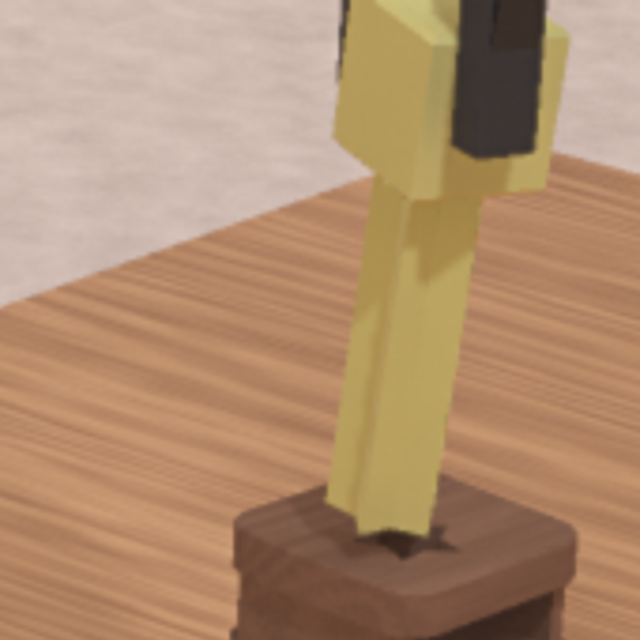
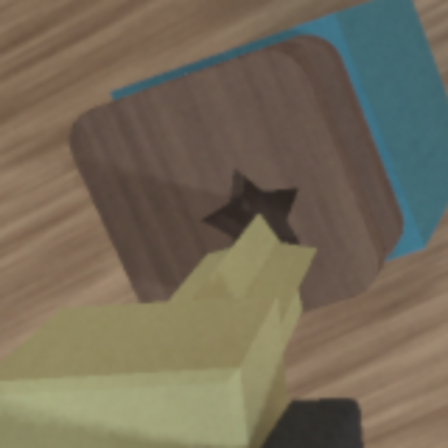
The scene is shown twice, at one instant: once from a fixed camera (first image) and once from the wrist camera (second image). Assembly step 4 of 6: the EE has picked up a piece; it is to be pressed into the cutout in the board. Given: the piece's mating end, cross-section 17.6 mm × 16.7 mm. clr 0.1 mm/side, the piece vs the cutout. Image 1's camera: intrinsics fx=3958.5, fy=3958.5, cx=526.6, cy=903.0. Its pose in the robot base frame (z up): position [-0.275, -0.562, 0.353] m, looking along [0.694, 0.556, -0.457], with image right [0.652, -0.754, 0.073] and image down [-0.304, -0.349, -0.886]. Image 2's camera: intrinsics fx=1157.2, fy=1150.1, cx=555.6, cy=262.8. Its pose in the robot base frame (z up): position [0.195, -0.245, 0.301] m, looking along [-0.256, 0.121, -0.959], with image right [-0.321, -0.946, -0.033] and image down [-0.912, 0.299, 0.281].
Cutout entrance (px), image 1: (408, 539)
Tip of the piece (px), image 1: (383, 512)
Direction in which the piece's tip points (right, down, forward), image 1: [-0.16, 0.83, 0.53]
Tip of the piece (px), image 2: (264, 268)
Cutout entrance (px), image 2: (256, 220)
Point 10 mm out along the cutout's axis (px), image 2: (238, 235)
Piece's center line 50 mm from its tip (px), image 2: (199, 372)
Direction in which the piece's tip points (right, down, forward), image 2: [-0.08, -0.25, 0.96]
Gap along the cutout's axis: 7 mm
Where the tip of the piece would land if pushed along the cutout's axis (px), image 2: (275, 257)
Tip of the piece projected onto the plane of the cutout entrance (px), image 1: (381, 550)
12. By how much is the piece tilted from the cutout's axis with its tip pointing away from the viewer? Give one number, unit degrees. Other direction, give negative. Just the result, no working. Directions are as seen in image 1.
+5.0
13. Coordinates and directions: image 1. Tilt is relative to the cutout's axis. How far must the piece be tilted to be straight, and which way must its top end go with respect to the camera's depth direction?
5.0 degrees, top end away from the camera
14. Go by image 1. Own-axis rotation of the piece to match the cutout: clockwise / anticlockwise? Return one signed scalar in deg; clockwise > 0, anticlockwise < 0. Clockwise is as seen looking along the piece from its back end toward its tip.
-16.9
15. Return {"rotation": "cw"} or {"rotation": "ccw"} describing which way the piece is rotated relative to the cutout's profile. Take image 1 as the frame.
{"rotation": "cw"}
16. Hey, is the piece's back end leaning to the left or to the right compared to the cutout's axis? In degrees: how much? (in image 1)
Right, 4.8°
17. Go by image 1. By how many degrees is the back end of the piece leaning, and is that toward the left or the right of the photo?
4.8°, toward the right.
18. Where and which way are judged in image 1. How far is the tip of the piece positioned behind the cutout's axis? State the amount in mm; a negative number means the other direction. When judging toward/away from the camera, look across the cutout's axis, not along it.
-6
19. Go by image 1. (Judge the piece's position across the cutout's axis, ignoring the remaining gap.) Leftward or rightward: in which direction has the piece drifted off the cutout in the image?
Leftward
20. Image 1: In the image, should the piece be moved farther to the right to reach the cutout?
Yes
